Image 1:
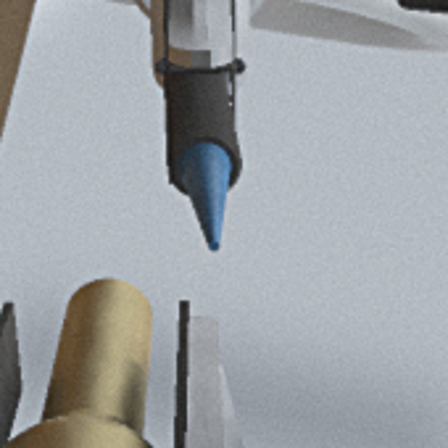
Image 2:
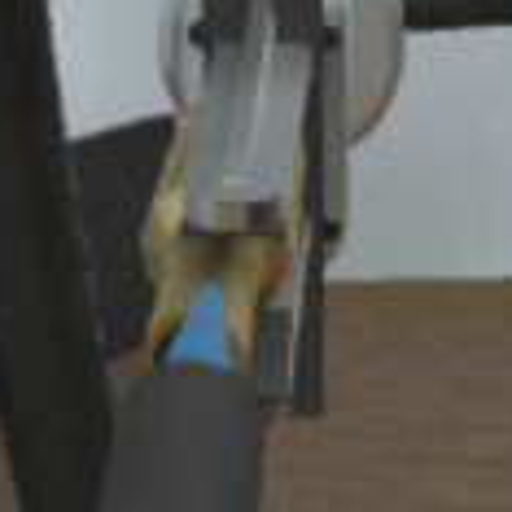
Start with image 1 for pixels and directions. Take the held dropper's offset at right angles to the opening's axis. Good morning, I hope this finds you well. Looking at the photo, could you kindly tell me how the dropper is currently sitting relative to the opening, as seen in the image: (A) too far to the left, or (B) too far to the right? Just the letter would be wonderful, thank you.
B

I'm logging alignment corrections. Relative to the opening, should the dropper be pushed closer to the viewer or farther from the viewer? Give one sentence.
It should be pushed farther from the viewer.

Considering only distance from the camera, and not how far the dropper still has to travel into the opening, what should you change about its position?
Move it farther from the camera

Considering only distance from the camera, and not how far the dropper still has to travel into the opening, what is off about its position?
It is too close to the camera

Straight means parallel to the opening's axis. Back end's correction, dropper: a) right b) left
a

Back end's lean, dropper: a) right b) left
b
